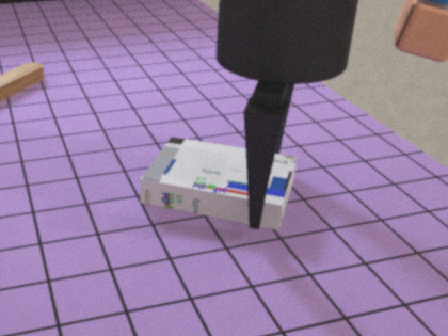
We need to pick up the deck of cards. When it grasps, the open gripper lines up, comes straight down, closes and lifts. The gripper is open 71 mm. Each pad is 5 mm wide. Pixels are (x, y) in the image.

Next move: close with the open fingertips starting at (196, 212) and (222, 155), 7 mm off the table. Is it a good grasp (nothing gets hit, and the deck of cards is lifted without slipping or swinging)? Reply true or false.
true
